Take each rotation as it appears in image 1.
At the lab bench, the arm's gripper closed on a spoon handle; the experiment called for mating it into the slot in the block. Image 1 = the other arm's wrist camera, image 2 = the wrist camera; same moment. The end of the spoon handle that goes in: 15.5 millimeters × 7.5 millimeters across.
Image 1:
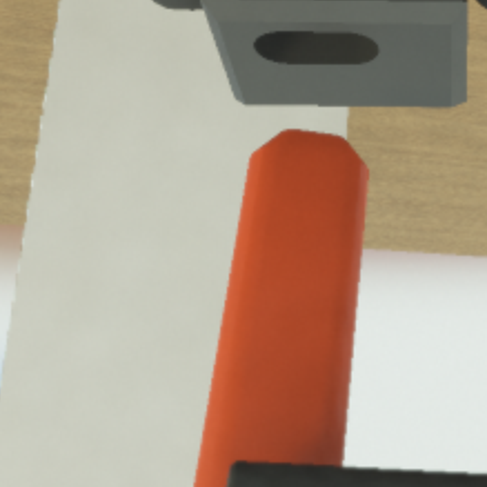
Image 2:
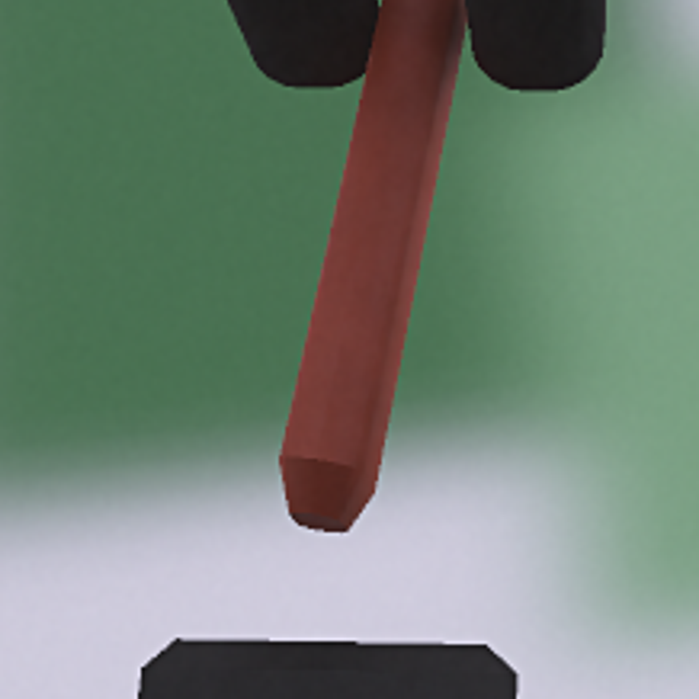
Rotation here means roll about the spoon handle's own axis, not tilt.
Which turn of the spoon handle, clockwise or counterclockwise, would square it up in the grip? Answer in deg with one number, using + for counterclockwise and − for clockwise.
-0.1

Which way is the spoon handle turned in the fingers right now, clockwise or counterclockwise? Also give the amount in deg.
counterclockwise, 0.1°
